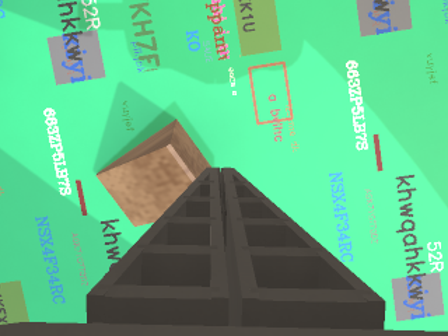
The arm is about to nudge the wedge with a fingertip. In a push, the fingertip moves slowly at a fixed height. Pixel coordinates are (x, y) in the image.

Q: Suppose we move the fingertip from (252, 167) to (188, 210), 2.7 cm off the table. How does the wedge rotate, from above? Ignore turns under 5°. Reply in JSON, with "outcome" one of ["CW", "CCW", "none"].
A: {"outcome": "CW"}

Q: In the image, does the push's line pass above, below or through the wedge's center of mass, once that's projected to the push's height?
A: Below it

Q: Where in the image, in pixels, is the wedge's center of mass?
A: (164, 174)

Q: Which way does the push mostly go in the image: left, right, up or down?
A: left
